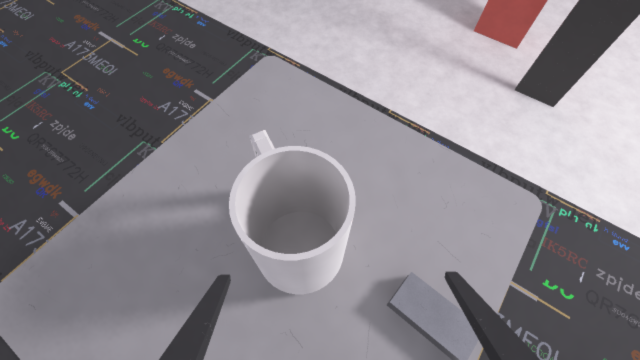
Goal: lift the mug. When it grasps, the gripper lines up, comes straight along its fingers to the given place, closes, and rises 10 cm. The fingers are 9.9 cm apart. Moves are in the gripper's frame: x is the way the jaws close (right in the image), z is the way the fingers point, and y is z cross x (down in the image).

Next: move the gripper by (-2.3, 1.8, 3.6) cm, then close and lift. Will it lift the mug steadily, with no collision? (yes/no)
no

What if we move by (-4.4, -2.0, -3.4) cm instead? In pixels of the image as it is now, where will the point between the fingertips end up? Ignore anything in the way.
(215, 291)

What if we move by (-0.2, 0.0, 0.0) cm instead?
(334, 276)
